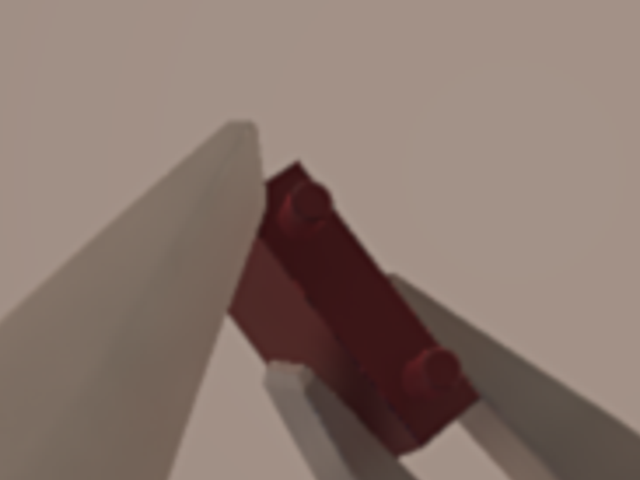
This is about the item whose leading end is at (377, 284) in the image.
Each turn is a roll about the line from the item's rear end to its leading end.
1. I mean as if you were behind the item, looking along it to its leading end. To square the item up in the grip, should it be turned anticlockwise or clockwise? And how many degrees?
Clockwise, 13°
